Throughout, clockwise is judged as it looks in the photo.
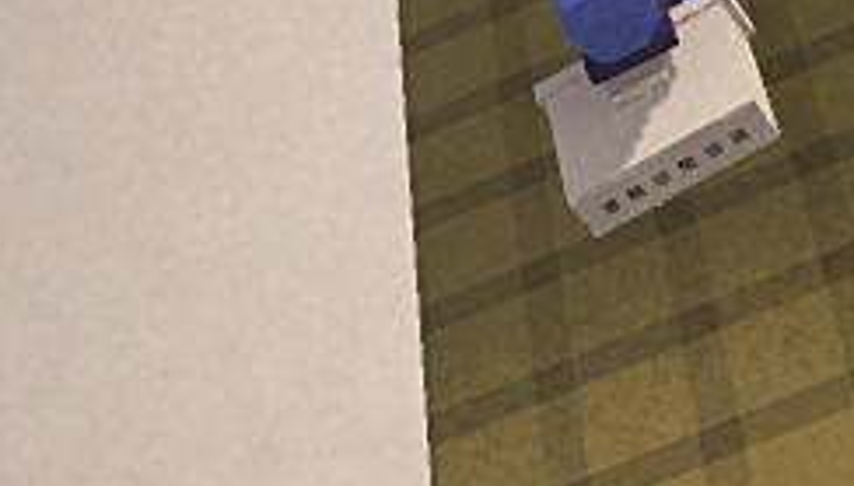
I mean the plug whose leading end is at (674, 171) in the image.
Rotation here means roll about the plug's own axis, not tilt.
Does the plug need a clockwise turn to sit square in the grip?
yes

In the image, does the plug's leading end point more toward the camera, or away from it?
toward
